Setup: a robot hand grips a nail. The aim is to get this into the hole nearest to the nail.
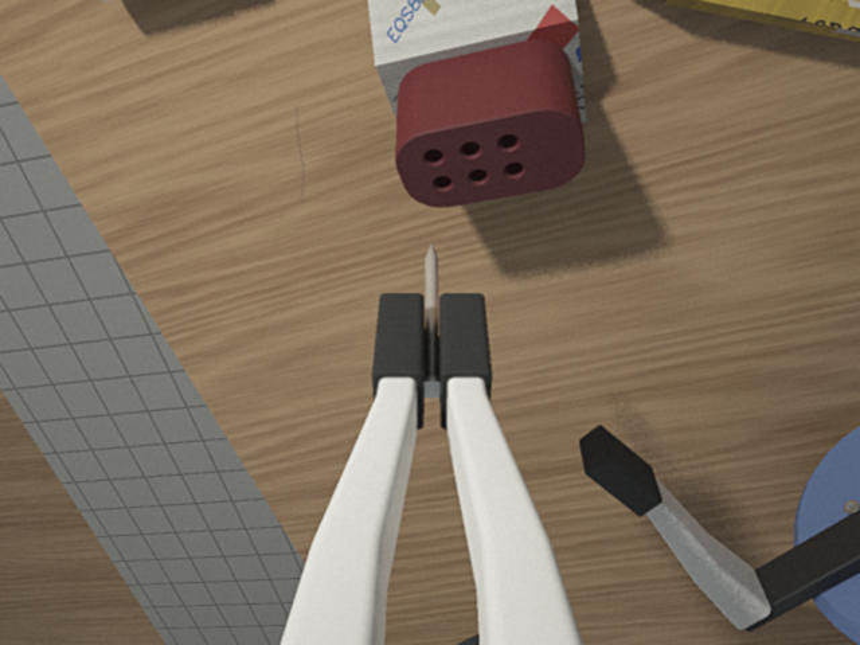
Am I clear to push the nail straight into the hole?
Not yet. Tilt the nail's tail end 4° to the far side, pivoting on its tip. Then guide it straight in.
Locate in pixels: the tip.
(431, 245)
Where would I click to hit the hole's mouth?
(433, 157)
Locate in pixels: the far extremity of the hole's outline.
(433, 164)
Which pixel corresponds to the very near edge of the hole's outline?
(433, 151)
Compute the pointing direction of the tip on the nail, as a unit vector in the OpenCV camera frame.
[0.00, -0.79, 0.61]
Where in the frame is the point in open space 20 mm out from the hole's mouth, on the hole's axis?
(433, 219)
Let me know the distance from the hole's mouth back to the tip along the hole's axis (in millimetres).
27.7
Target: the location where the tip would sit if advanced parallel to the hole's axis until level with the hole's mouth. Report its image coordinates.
(431, 156)
